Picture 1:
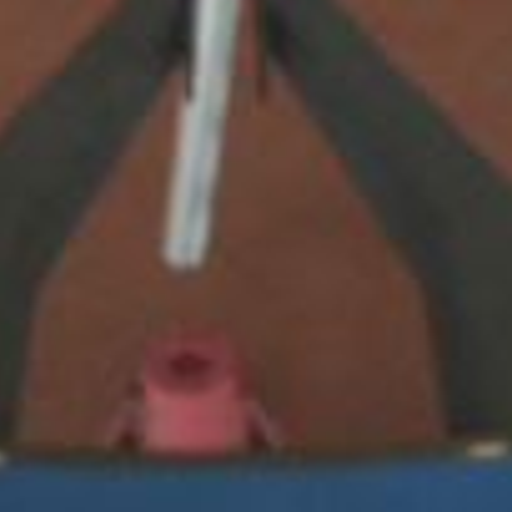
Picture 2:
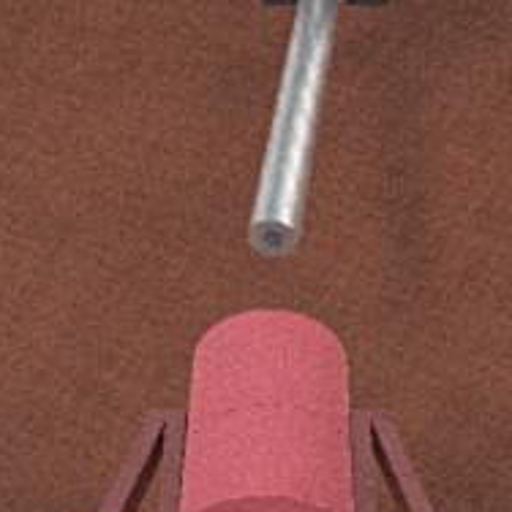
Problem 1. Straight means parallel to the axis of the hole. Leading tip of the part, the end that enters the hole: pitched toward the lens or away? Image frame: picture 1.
Away
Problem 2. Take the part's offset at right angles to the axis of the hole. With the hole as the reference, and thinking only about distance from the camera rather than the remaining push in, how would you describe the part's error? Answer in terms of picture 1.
Further from the camera than the target
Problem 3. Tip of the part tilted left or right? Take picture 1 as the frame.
Left
